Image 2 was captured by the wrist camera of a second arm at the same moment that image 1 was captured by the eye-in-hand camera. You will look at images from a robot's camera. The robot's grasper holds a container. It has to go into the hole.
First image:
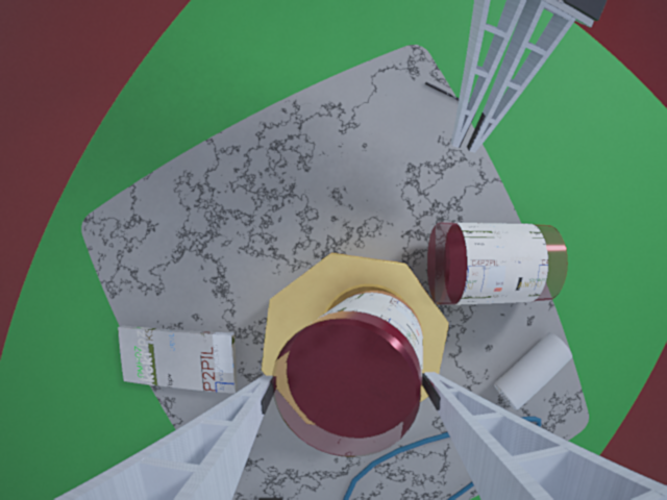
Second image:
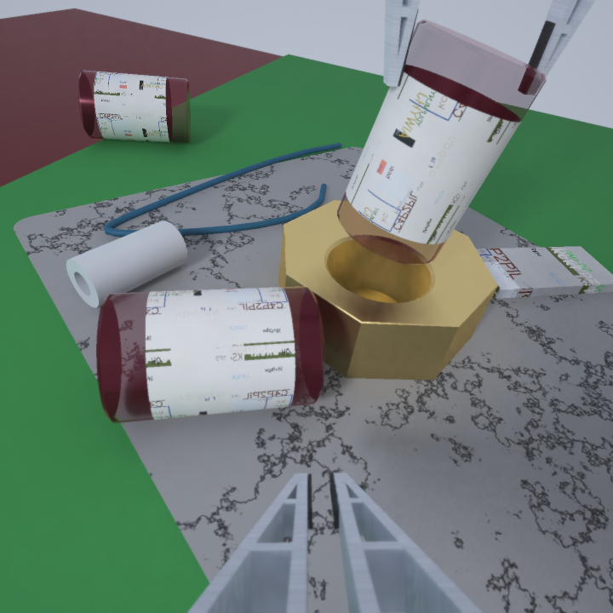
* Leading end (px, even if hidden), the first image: (374,337)
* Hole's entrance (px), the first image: (368,331)
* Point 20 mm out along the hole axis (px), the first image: (370,338)
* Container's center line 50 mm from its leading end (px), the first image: (362,359)
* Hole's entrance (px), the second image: (379,265)
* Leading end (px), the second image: (386,233)
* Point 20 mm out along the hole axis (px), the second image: (387,238)
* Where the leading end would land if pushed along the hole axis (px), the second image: (376,267)
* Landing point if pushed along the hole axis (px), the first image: (371,329)
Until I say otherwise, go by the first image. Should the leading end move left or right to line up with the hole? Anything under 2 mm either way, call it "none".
Left
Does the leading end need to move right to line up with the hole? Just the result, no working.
No
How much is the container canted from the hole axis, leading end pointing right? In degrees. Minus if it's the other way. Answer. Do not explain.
13
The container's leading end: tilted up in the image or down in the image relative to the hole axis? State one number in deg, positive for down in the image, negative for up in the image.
0
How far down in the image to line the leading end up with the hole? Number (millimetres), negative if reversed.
1.7
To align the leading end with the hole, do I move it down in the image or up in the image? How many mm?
Down, 1.7 mm
